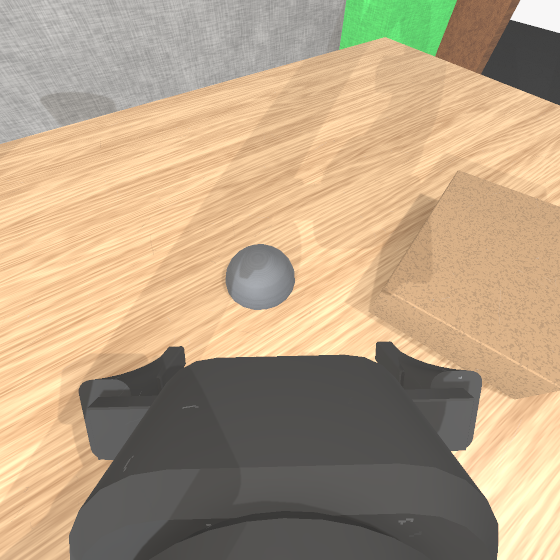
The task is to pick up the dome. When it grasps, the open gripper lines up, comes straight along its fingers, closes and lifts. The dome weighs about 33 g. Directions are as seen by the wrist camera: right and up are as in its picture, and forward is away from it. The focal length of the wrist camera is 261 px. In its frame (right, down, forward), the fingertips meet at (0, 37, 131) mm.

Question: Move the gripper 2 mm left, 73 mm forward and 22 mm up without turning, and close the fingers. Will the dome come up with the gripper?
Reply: No
